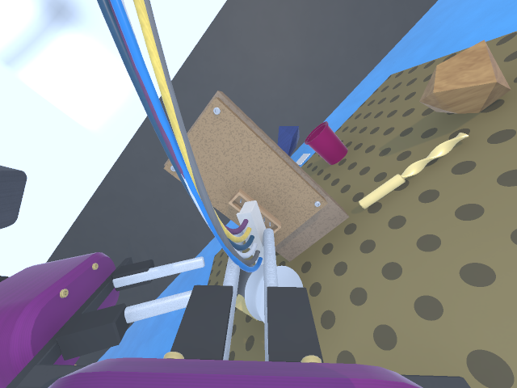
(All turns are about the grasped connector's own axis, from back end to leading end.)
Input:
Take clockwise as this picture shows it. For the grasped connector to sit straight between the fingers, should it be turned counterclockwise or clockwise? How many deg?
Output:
Clockwise, 18°

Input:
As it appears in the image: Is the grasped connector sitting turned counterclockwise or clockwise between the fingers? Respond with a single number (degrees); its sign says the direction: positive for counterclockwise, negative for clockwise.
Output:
18
